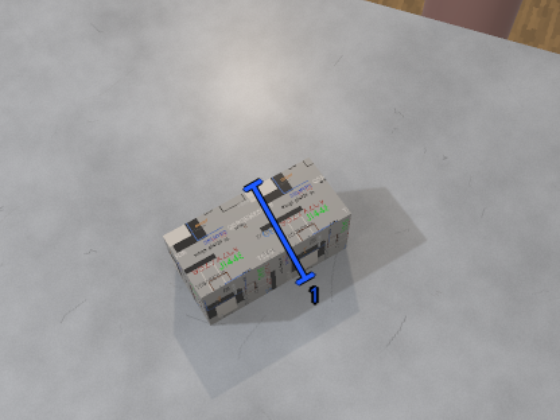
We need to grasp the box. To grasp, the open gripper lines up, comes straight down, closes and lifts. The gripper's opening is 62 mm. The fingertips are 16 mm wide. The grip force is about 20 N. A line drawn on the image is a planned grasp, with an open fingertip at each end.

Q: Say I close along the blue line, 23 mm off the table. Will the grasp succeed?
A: Yes.
